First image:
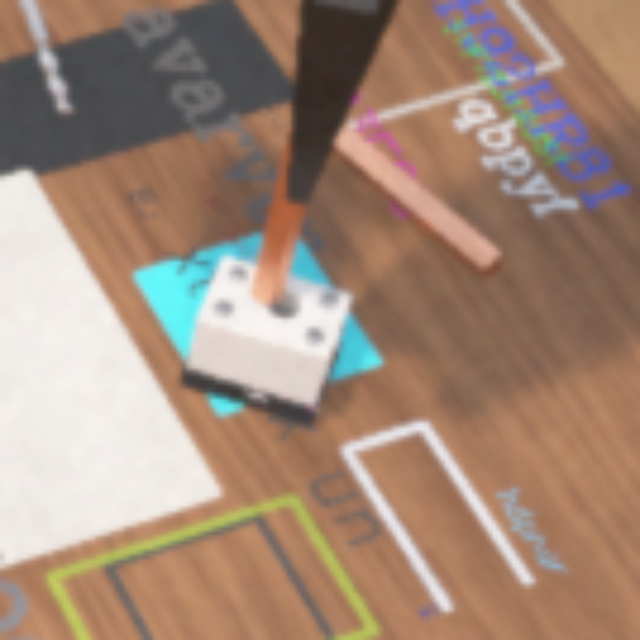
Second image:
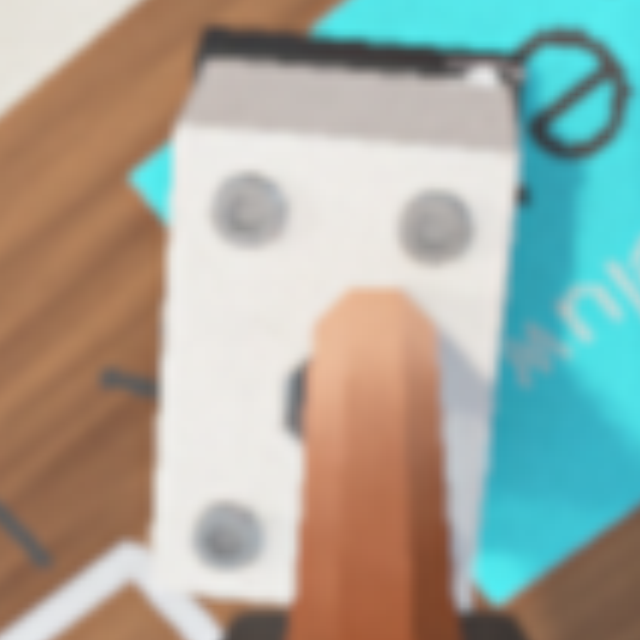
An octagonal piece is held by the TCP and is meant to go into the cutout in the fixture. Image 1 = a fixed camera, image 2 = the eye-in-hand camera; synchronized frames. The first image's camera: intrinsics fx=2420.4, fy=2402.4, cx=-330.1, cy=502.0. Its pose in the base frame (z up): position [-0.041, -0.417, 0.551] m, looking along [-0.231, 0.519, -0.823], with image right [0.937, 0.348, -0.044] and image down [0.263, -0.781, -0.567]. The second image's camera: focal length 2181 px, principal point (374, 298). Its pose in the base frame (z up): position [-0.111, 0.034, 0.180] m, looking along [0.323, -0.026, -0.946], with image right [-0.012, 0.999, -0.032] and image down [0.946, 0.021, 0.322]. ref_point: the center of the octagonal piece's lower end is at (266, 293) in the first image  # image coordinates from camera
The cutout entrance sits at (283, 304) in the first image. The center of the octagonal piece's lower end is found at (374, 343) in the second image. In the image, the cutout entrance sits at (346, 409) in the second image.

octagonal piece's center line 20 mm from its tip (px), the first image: (278, 244)
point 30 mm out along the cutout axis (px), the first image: (302, 232)
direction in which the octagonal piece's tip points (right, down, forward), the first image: [0.03, 0.59, 0.81]
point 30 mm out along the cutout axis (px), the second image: (325, 592)
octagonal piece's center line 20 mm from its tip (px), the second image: (374, 451)
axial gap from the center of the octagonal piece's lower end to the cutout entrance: 0 mm
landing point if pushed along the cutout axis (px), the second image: (374, 341)
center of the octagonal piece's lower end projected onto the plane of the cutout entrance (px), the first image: (266, 294)

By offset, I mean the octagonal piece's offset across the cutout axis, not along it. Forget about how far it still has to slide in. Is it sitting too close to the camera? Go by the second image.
Yes

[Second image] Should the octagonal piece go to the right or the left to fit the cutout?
It should go to the left.

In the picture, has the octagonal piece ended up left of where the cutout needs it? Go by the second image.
No

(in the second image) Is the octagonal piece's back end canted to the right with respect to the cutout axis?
yes
